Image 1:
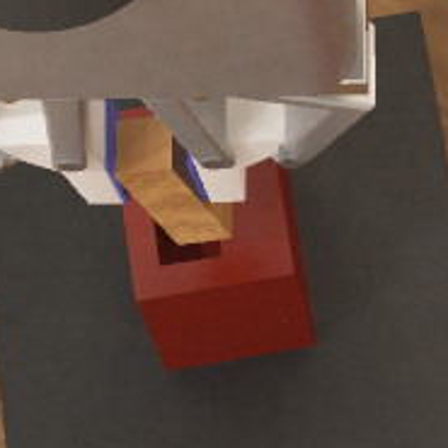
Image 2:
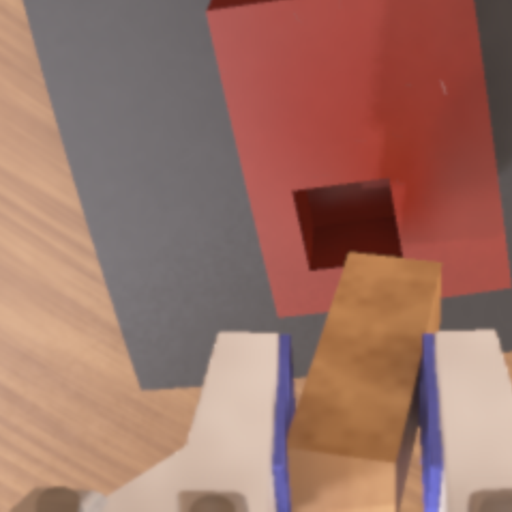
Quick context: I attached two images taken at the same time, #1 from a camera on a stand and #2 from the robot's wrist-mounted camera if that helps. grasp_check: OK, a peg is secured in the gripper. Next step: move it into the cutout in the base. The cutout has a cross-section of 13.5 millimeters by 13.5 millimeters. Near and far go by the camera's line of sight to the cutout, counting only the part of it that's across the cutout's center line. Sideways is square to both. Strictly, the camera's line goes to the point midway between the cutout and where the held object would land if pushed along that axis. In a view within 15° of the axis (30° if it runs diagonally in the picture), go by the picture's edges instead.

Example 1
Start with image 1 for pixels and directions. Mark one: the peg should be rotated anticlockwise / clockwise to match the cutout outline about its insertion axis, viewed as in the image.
anticlockwise
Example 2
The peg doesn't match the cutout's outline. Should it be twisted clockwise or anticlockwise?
anticlockwise
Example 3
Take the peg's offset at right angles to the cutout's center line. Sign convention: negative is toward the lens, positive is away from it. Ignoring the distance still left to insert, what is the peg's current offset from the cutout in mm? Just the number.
-5
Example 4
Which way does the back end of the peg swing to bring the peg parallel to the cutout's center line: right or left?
Right
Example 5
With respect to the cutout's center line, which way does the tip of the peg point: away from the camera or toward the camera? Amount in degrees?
Away, 3 degrees
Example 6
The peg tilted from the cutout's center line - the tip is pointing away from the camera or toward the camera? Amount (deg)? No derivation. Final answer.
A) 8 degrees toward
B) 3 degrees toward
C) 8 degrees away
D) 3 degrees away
D
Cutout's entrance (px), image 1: [187, 234]
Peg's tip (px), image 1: [205, 215]
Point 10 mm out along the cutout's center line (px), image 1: [177, 210]
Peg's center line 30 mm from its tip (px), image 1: [150, 153]
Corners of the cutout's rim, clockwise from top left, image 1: [151, 213], [214, 203], [222, 255], [159, 266]
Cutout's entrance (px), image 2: [348, 225]
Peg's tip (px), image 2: [395, 292]
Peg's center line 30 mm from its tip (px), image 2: [347, 465]
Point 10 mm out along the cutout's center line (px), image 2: [346, 265]
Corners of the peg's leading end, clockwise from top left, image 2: [348, 252], [441, 262], [439, 330], [350, 320]
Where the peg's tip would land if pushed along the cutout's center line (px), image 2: [394, 243]
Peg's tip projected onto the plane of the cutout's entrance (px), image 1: [216, 245]
